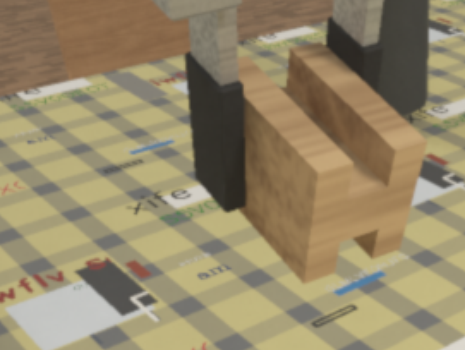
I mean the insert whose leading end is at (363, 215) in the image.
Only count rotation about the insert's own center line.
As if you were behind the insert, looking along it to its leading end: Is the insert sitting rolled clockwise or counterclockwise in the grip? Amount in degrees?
3° counterclockwise
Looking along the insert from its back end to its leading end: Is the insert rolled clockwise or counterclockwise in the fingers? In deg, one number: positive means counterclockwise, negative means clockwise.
+3
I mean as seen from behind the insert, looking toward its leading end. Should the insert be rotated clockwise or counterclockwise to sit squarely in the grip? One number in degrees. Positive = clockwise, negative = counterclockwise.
+3
